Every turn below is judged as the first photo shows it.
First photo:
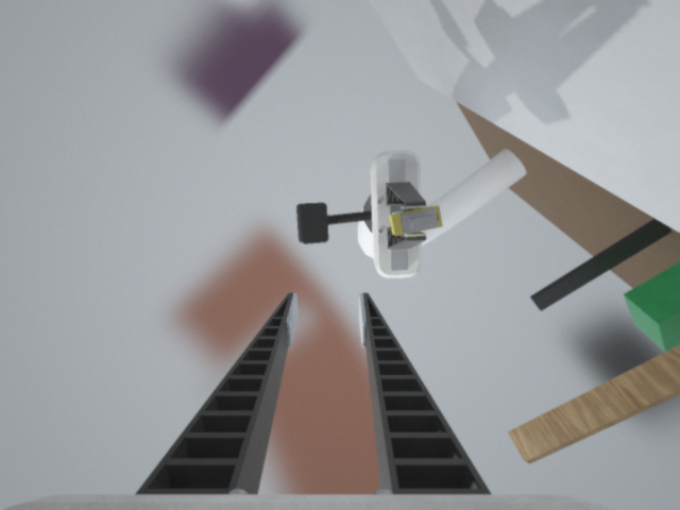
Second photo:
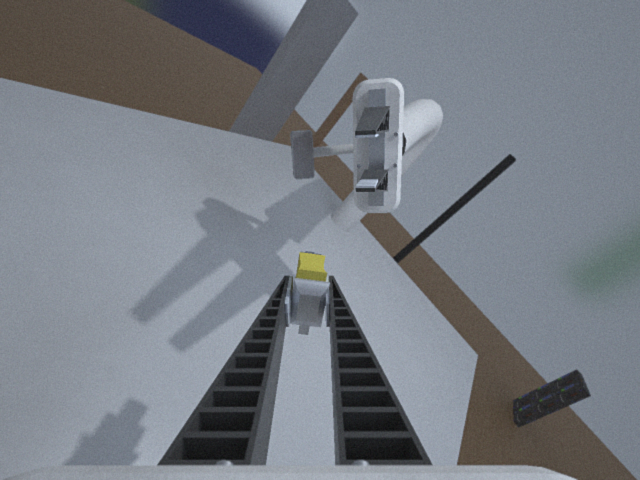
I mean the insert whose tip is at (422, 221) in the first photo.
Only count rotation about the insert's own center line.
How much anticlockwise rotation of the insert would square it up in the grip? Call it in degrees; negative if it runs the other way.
-9

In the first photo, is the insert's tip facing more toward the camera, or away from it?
toward

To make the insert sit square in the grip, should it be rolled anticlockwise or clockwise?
clockwise
